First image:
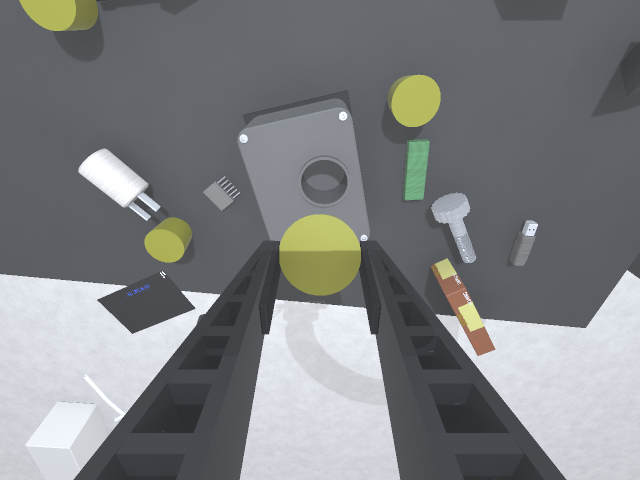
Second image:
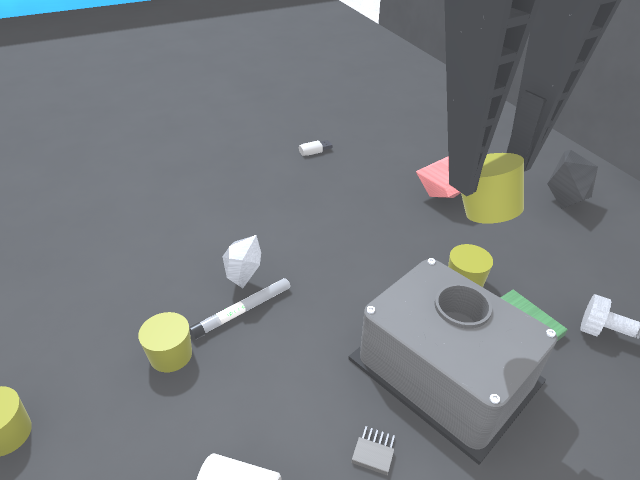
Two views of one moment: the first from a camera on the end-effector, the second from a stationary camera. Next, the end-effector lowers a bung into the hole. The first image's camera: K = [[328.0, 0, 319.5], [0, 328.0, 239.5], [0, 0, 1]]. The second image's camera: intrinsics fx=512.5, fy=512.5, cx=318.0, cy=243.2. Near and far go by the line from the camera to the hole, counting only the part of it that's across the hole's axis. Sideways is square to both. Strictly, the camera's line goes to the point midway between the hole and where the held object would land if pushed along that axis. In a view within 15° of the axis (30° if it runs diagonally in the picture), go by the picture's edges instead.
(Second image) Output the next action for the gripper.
Tilt the bung's tail end 20° right and 8° closer to the camera, pivoting on its leading end. Move the bung 2 mm left and 3 mm farther from the camera. Then guide it straight in.
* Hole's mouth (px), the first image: (324, 182)
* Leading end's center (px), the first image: (323, 244)
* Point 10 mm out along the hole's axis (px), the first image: (324, 188)
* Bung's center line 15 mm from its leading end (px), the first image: (321, 250)
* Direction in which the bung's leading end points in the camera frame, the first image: [0.08, -0.15, 0.99]
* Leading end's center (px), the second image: (494, 210)
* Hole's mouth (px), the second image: (463, 303)
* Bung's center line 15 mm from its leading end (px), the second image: (491, 185)
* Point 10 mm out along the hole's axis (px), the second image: (466, 292)
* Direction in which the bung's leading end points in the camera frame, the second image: [0.25, 0.87, 0.42]
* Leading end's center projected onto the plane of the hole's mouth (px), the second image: (465, 307)
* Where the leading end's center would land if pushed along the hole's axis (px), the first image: (322, 187)
